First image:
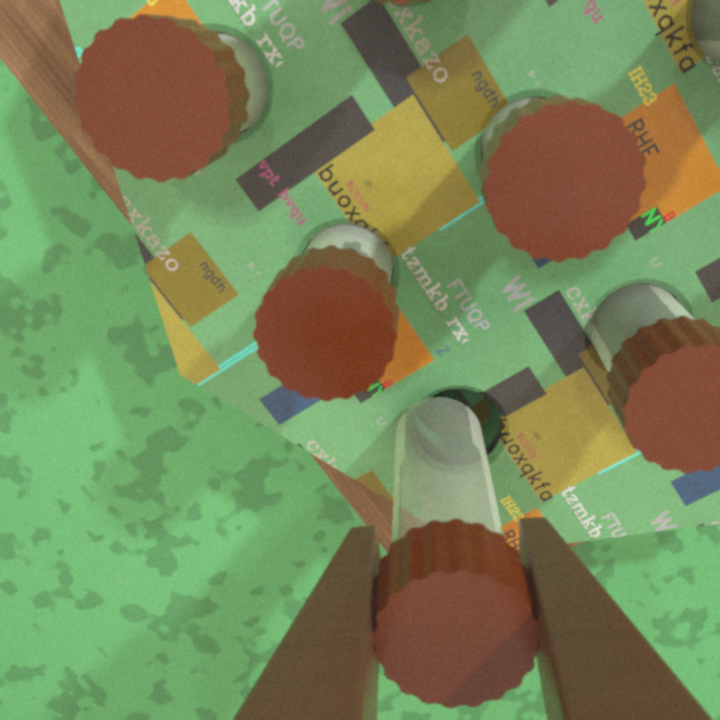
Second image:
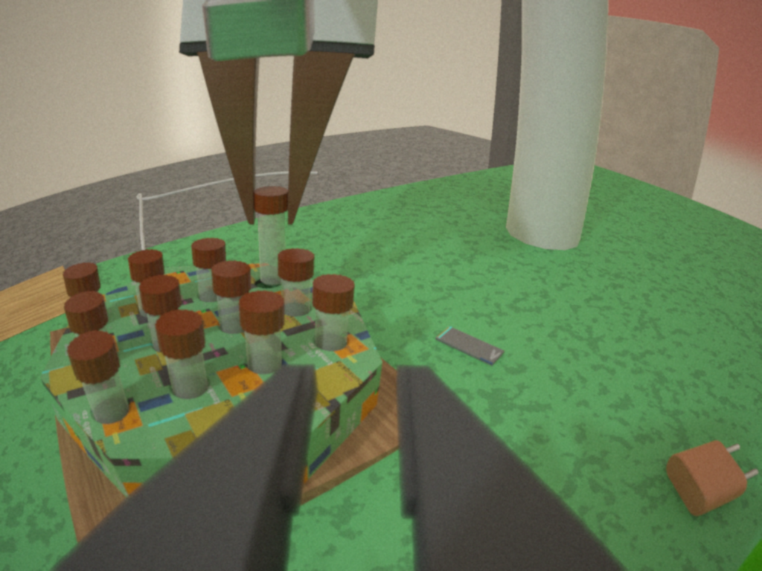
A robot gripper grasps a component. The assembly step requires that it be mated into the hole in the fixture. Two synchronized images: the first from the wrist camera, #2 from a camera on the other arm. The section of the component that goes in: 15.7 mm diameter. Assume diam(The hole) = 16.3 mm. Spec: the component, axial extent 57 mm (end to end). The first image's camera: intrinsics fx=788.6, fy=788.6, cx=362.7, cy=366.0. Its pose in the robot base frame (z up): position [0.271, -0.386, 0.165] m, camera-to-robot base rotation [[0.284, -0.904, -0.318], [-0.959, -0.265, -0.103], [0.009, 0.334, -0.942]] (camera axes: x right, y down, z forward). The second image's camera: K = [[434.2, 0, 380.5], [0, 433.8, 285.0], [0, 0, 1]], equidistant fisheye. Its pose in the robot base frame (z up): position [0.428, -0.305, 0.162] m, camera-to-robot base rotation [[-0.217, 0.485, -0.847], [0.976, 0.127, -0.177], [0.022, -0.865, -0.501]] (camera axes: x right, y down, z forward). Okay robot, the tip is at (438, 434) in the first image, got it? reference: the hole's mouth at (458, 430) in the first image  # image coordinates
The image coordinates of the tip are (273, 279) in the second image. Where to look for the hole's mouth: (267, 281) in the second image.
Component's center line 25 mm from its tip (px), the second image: (272, 242)
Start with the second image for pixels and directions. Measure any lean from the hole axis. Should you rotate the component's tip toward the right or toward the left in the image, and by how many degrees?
Toward the left, 2°
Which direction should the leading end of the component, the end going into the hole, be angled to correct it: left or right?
left
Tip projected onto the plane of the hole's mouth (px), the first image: (438, 430)
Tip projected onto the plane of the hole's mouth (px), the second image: (273, 282)
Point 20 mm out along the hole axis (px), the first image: (463, 487)
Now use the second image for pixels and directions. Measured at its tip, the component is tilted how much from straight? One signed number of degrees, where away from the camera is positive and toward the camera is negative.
+2°
